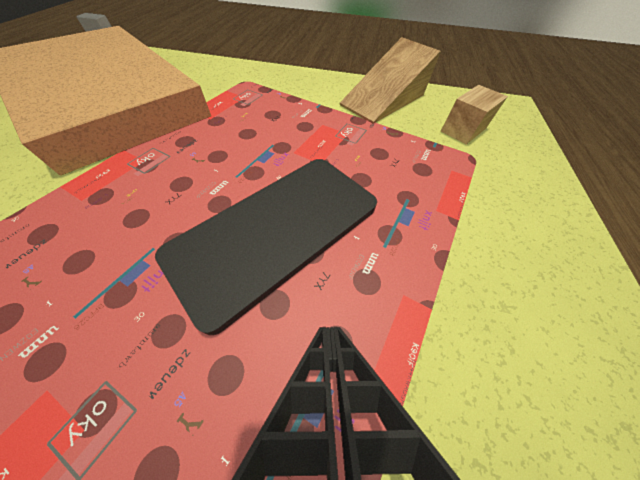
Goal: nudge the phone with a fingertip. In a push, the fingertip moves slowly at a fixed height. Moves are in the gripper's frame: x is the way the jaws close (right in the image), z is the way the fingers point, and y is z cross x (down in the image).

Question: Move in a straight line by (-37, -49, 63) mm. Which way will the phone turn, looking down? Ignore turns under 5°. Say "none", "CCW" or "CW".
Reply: none

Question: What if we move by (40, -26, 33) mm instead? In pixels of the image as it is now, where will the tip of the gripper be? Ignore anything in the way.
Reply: (383, 269)
